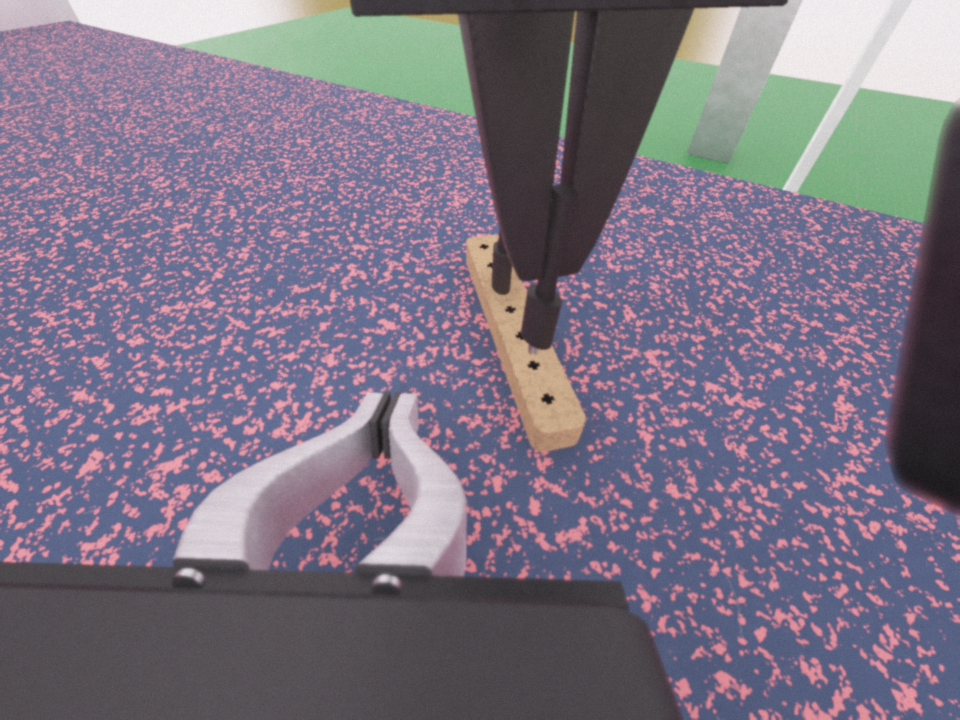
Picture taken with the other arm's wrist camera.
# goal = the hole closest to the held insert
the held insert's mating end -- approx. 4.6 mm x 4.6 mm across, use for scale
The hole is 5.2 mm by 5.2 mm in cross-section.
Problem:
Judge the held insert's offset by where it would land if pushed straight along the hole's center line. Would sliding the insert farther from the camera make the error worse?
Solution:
No
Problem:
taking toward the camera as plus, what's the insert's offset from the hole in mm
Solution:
+1.8 mm
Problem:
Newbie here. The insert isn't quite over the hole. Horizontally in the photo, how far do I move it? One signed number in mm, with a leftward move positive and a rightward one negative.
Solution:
-1.1 mm
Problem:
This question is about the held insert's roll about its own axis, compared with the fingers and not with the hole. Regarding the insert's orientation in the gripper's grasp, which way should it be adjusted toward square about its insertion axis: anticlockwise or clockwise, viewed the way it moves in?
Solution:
Clockwise
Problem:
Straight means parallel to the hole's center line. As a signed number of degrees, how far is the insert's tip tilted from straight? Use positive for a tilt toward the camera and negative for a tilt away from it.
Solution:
-2°
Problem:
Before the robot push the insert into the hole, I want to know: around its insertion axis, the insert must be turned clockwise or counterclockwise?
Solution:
Clockwise
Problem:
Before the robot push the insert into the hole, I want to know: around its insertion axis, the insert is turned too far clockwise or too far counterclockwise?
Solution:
Too far counterclockwise
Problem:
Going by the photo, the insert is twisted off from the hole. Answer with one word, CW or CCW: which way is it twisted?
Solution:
CCW
